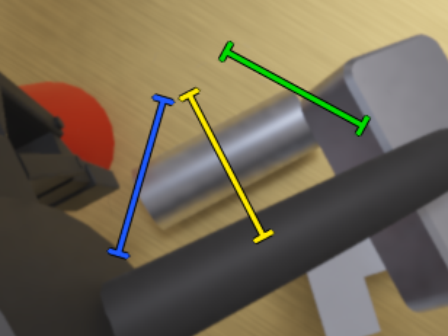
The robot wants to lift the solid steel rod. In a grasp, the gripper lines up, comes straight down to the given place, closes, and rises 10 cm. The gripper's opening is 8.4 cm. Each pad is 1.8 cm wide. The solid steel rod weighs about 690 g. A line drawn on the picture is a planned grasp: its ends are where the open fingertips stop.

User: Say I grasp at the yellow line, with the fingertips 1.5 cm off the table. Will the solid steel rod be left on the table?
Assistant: No
